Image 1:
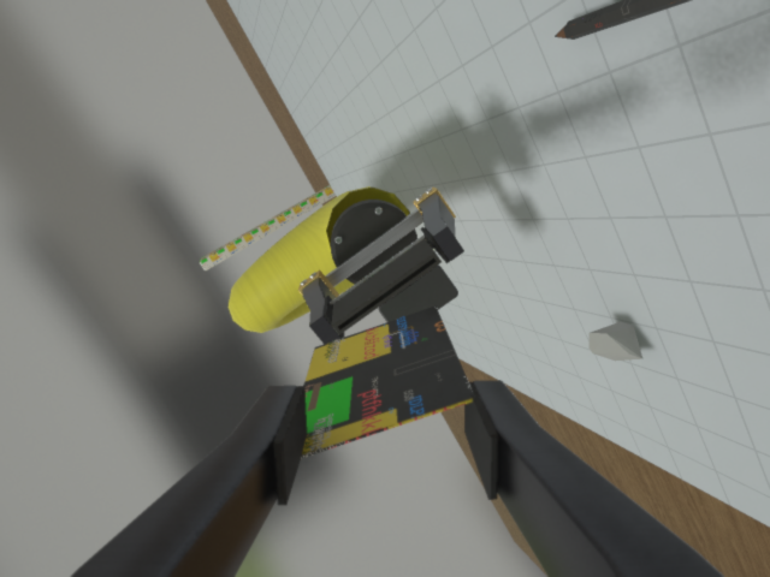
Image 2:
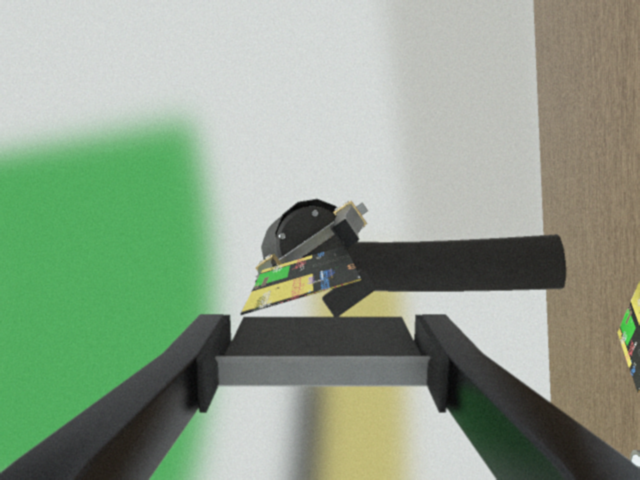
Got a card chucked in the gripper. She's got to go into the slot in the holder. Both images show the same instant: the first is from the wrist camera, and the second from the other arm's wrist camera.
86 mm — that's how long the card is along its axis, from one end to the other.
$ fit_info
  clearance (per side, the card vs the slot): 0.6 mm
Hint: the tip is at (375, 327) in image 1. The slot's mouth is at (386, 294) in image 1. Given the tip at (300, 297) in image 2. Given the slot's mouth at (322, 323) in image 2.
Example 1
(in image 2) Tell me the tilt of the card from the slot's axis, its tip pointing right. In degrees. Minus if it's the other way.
1.4
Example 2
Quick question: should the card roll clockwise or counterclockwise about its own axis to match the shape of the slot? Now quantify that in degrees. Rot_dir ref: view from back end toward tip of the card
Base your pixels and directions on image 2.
counterclockwise, 16.4°
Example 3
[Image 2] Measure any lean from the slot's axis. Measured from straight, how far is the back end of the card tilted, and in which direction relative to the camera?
2.4°, away from the camera
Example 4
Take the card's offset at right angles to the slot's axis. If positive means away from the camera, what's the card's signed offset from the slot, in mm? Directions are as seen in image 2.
-2 mm
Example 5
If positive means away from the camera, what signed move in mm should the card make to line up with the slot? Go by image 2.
+2 mm
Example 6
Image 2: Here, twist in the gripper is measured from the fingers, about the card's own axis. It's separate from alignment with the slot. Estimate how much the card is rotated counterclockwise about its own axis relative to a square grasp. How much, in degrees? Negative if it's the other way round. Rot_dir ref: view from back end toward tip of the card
18.2
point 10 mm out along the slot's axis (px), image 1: (388, 300)
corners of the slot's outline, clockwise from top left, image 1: (337, 326), (433, 257), (436, 261), (340, 330)
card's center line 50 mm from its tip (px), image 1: (376, 375)
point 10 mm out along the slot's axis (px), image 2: (322, 314)
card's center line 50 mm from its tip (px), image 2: (302, 271)
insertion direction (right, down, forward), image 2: [0.00, 0.18, -0.98]
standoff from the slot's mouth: 24 mm
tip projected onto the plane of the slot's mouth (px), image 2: (297, 317)
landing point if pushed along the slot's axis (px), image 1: (372, 310)
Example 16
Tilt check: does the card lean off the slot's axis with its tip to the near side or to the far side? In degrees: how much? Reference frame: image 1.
far side, 1.4°
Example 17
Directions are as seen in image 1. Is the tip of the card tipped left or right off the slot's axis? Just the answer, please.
right
